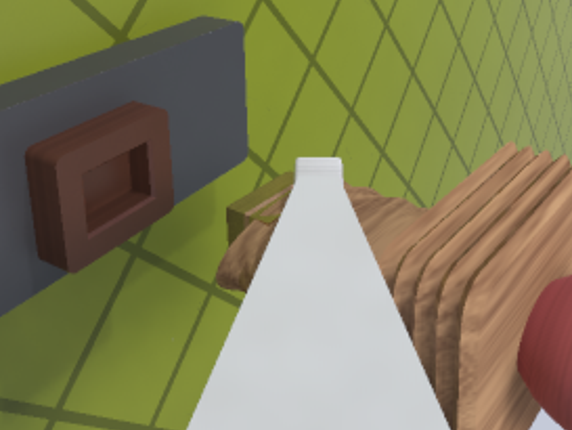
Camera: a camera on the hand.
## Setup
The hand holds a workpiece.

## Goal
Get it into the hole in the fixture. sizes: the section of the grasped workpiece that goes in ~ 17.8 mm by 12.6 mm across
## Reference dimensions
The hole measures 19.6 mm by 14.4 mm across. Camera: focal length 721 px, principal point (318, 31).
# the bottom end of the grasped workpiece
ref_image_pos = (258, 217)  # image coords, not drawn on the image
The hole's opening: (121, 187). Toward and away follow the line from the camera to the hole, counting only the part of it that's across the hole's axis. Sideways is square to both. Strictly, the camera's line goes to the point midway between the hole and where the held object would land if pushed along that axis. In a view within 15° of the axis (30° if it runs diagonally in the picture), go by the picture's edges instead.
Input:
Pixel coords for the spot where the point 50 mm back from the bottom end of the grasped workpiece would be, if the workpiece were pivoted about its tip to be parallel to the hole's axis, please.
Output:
(518, 304)
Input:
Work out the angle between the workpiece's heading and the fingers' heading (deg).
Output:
53 degrees
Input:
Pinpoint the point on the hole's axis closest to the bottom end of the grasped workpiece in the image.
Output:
(275, 241)
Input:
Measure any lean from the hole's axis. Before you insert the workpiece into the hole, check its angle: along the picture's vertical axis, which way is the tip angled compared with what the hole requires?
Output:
Up
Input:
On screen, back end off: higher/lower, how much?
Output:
Lower, 2°
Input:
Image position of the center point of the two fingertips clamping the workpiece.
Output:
(318, 216)
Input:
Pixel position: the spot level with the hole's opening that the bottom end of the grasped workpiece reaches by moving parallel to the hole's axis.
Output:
(100, 164)
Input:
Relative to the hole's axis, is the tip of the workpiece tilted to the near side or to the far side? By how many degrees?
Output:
far side, 5 degrees
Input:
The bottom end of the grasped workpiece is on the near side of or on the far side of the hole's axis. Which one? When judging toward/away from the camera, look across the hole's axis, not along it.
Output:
near side
